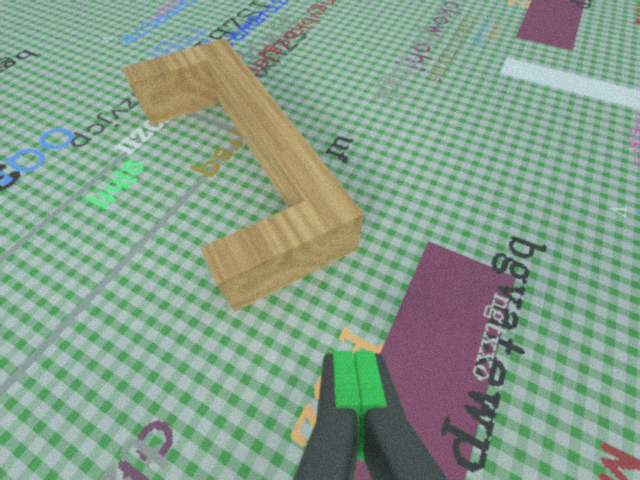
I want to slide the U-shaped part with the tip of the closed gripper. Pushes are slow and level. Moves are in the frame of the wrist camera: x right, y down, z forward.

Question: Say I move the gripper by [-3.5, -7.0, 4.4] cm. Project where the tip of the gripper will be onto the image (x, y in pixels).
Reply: [271, 191]

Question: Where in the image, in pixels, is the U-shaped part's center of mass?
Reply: [248, 142]

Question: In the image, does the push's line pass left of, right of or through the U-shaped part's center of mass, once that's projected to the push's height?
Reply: Through it

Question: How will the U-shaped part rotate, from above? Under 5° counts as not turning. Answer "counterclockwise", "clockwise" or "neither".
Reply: neither
